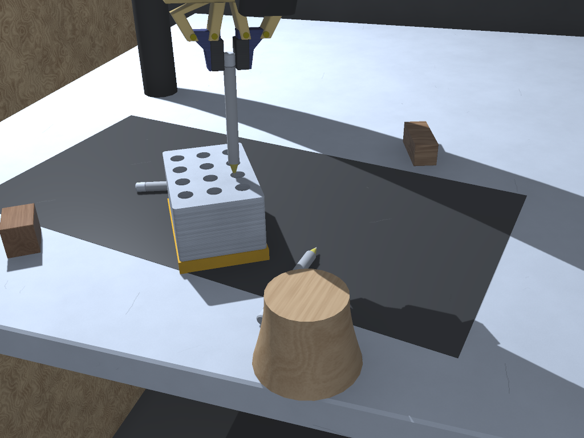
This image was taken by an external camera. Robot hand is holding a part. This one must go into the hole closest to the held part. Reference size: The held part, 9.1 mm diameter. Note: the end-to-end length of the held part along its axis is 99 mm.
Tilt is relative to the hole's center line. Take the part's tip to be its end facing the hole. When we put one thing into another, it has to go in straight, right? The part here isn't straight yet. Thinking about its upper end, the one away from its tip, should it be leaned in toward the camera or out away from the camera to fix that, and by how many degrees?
In toward the camera, 2 degrees.

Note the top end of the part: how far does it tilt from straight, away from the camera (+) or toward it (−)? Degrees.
2°

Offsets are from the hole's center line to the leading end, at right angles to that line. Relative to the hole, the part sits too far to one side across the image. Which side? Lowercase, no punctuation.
left

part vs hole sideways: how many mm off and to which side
2.7 mm, left
